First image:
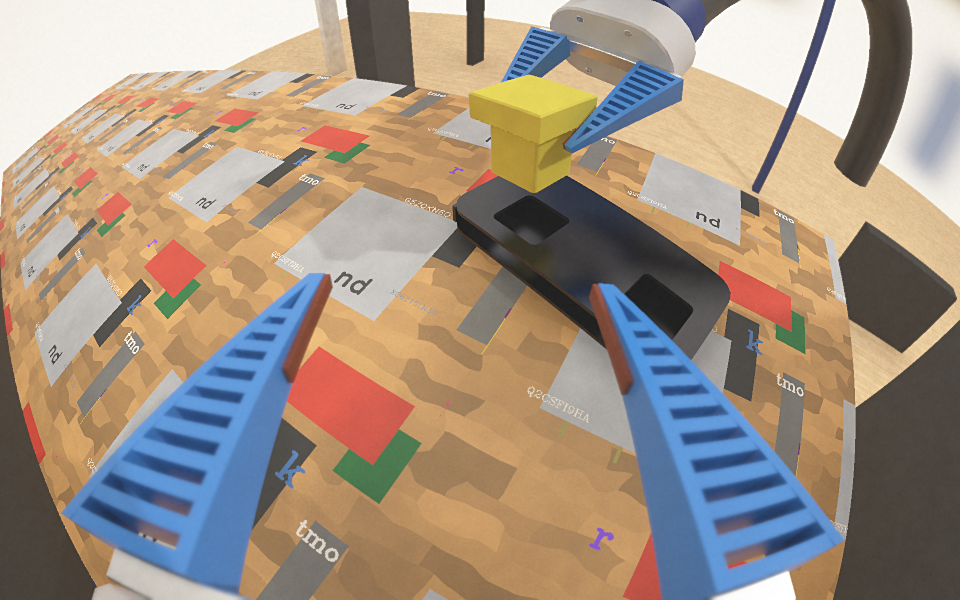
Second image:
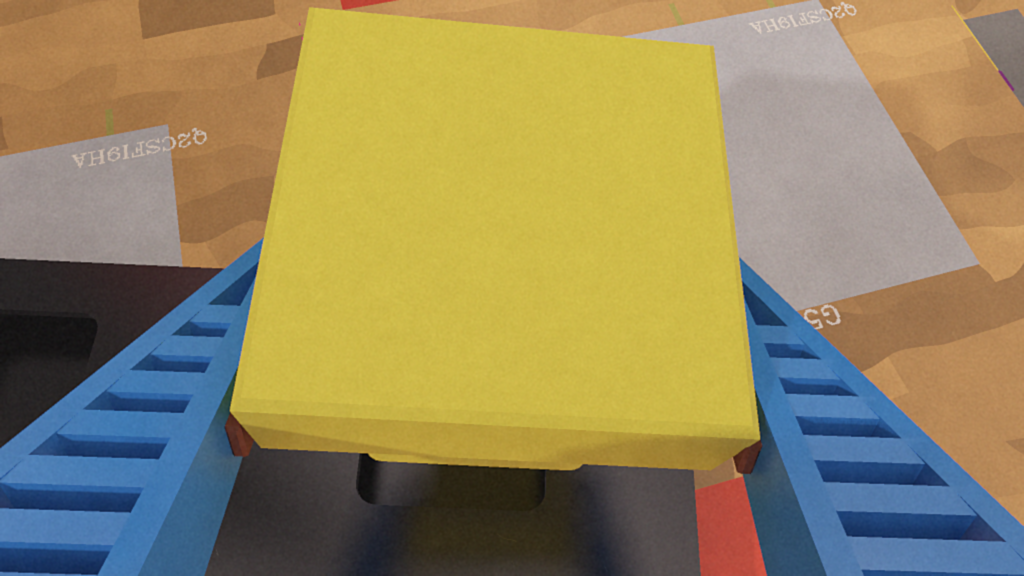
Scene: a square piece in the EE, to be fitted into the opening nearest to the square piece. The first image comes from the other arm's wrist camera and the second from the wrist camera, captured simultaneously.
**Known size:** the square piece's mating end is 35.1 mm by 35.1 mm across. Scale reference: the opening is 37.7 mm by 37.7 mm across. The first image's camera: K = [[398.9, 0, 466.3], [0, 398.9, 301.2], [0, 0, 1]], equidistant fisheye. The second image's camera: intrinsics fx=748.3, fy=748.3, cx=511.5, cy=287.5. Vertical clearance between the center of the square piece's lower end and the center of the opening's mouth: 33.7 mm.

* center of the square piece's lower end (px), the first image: [530, 171]
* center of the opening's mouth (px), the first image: [531, 218]
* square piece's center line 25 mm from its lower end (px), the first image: [532, 134]
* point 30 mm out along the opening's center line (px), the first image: [536, 180]
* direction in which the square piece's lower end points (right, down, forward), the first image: [0.05, 0.65, 0.76]
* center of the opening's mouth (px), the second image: [456, 414]
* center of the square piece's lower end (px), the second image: [481, 359]
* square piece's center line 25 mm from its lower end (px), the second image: [492, 296]
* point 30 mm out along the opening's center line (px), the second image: [449, 364]
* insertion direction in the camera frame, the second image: [-0.03, 0.43, 0.90]
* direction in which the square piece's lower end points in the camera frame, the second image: [-0.10, 0.43, 0.90]
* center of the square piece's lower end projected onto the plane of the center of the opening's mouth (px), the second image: [482, 416]
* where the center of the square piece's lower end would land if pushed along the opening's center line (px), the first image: [525, 214]
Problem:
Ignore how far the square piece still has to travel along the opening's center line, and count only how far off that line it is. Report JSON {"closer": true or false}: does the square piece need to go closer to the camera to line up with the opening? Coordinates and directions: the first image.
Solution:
{"closer": true}
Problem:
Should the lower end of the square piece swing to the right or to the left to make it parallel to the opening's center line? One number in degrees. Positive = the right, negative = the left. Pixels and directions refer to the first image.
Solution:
-3.1
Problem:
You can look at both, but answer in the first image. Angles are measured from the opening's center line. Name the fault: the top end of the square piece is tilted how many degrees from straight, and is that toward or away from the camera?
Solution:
2.4 degrees away from the camera
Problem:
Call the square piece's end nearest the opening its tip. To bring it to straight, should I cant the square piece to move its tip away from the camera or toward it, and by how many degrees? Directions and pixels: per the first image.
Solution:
Tip away from the camera, 2.4°
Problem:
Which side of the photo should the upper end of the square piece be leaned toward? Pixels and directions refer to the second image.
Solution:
The left.
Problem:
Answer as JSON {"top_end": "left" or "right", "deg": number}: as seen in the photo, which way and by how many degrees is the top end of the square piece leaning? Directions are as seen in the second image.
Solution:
{"top_end": "right", "deg": 3.9}
